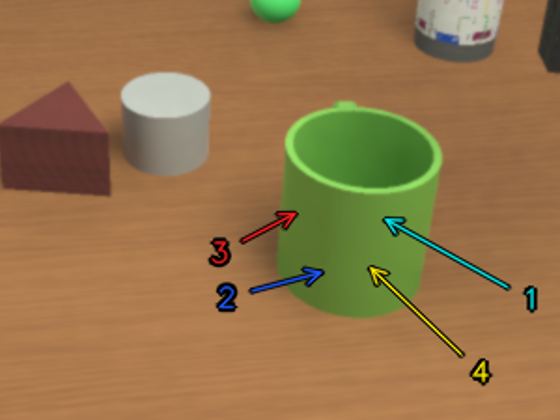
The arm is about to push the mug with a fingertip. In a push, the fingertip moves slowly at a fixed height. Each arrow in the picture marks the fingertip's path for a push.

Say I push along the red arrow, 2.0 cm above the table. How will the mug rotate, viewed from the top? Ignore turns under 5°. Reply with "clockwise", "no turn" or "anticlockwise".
clockwise
